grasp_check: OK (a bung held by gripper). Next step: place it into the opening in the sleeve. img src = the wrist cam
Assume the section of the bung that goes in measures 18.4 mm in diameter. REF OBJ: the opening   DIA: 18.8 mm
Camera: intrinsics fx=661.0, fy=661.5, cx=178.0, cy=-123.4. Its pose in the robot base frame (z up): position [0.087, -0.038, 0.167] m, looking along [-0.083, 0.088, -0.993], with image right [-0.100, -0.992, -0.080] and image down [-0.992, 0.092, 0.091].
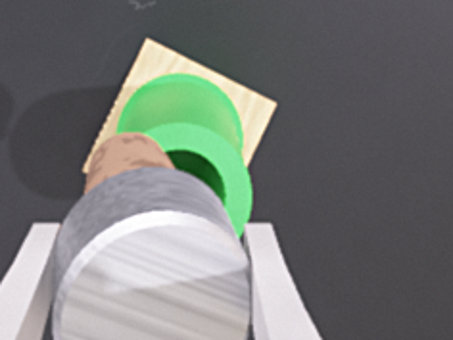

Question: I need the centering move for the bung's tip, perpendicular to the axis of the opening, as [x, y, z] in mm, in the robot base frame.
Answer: [-12.2, -8.1, 1.1]

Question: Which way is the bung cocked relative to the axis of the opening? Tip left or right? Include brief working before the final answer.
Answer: Tip at (128, 170)
30 mm back along its center line: (151, 285)
If it were straight, that would be at (110, 255)
The difference has a component of 43.4 px right
At about 7.57 px/mm, that's 43.4 / 7.57 = 5.7 mm
Its rear end leans asin(5.7 / 30) = 11° that way, so its tip points left
Answer: left

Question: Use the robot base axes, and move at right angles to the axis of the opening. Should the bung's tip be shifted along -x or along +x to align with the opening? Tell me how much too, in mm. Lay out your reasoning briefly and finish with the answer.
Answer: Move right ≈ 10.2 mm, along [-0.19, -0.98, -0.06]
Move to the far side ≈ 10.6 mm, along [-0.97, 0.17, 0.17]
x: 10.2 × -0.19 + 10.6 × -0.97 = -12.2 mm
Answer: 12.2 mm -x

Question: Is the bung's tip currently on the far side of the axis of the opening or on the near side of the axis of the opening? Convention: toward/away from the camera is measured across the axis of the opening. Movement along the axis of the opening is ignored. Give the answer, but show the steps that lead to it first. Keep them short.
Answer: Tip at (128, 170), opening at (179, 196)
Gap along the axis ≈ 17.9 mm
Pushed straight in, it lands at (134, 138)
Its miss has a component of 53.8 px to the near side
Scale that way ≈ 5.06 px/mm
Offset = 53.8 / 5.06 = 10.6 mm
Answer: near side

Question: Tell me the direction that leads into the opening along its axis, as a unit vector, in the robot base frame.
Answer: [-0.15, 0.09, -0.98]

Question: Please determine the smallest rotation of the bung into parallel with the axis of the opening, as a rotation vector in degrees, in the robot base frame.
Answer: [-9, 9, 2]

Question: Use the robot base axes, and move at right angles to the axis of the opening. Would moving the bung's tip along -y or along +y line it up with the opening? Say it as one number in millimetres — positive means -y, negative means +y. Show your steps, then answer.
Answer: Move right ≈ 10.2 mm, along [-0.19, -0.98, -0.06]
Move to the far side ≈ 10.6 mm, along [-0.97, 0.17, 0.17]
y: 10.2 × -0.98 + 10.6 × 0.17 = -8.2 mm
Answer: 8.2

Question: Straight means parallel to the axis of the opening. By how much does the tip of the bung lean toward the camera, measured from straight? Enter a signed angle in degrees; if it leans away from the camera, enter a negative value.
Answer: 7°

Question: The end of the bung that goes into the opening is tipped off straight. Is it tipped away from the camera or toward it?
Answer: toward
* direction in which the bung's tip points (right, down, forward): [-0.18, -0.07, 0.98]
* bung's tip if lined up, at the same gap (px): (180, 238)
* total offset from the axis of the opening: 14.7 mm
